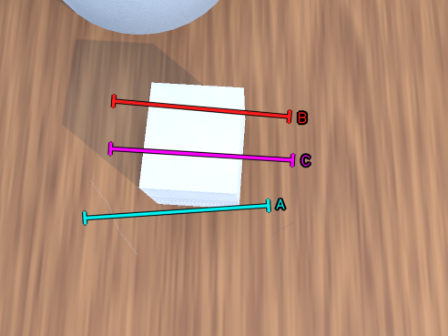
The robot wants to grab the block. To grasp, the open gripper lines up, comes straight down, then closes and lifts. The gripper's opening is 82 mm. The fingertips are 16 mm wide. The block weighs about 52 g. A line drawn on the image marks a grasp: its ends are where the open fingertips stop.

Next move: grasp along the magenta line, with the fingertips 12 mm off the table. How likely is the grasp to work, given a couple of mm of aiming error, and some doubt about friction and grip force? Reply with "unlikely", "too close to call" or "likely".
likely
